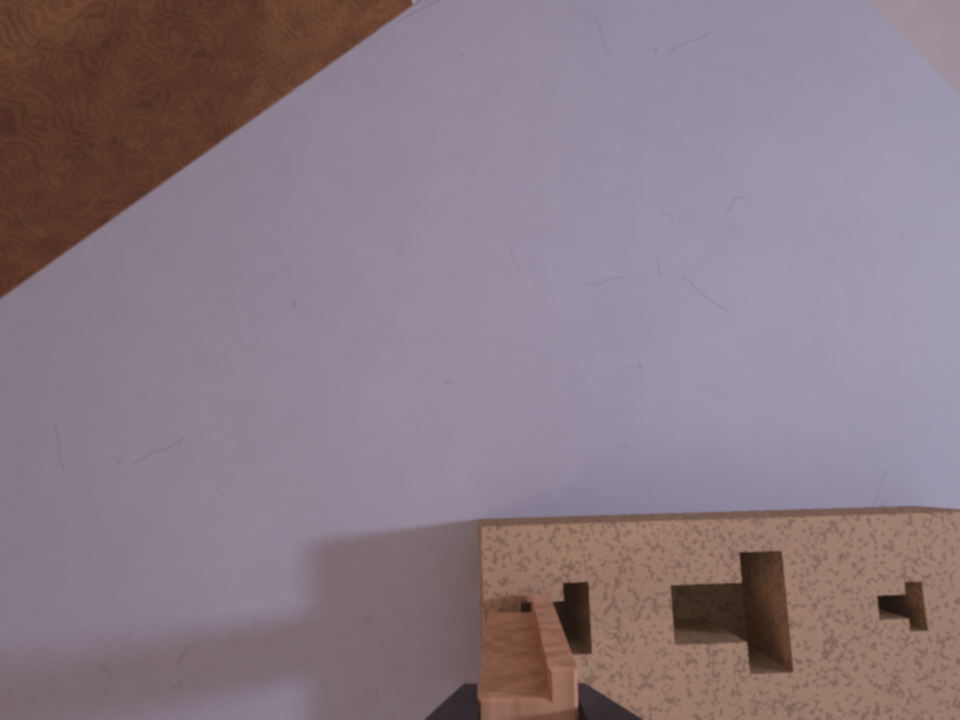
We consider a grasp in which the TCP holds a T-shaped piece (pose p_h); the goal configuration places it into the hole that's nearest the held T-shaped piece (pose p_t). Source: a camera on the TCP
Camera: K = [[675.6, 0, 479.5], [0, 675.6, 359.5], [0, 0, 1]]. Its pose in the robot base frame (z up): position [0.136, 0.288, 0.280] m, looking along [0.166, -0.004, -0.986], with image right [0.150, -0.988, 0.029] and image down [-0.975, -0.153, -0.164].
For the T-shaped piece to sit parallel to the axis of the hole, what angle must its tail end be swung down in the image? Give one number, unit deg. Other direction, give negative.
0

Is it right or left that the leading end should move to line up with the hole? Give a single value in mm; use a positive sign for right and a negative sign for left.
13.0

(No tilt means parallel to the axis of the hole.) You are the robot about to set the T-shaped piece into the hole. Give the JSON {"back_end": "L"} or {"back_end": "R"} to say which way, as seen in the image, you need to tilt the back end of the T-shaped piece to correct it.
{"back_end": "R"}

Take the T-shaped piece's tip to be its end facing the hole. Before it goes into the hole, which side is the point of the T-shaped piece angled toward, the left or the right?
It's angled toward the right.

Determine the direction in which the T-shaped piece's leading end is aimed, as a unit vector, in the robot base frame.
[0.00, -0.06, -1.00]

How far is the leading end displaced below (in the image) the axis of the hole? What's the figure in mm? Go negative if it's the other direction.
1.4

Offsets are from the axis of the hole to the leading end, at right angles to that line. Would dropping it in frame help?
No

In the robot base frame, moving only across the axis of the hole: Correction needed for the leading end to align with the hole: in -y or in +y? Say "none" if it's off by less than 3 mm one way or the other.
-y

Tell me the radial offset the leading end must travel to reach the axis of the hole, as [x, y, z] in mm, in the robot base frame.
[3.4, -12.6, 0.0]

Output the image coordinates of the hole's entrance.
(556, 619)

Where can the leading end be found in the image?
(518, 625)

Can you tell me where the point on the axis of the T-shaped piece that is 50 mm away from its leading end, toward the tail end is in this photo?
(522, 667)

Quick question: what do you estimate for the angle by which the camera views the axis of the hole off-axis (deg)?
14°

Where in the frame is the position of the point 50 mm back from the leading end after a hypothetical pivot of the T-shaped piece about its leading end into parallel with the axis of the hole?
(535, 668)

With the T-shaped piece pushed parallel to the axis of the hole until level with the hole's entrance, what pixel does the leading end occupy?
(517, 623)

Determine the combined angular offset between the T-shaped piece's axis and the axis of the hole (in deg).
4°
